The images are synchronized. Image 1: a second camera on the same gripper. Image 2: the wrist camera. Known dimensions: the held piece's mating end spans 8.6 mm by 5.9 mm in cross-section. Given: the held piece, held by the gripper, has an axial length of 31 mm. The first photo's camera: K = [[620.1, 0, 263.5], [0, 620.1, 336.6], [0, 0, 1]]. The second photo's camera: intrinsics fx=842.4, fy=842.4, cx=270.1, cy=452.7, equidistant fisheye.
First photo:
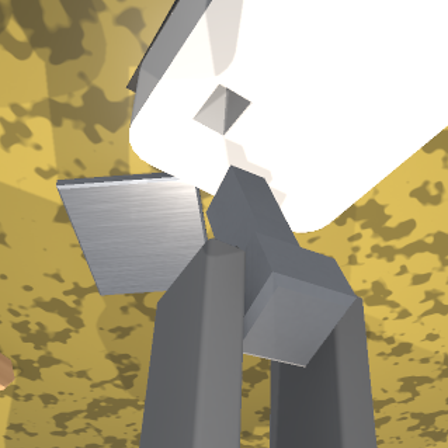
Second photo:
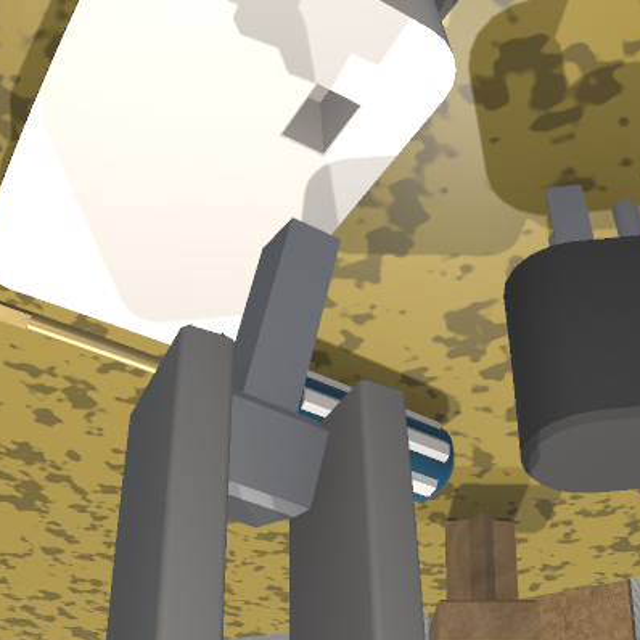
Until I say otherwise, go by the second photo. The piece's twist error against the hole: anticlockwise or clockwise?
The twist error is anticlockwise.
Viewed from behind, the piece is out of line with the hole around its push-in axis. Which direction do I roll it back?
Clockwise
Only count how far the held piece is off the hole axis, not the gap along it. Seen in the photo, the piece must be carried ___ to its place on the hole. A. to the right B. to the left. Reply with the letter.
A
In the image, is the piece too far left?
Yes
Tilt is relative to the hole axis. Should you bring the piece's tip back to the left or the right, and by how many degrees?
The left, 15°
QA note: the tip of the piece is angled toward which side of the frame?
Right
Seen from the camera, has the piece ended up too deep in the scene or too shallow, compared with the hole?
Too deep
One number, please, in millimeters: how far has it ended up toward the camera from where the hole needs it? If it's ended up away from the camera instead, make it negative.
-2.4 mm
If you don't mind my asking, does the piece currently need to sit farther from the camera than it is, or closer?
closer
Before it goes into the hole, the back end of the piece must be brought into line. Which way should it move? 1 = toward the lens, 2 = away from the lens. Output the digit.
1
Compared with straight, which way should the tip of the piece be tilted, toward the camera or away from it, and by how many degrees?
Away from the camera, 16°
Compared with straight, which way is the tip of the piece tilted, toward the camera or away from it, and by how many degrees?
Toward the camera, 16°
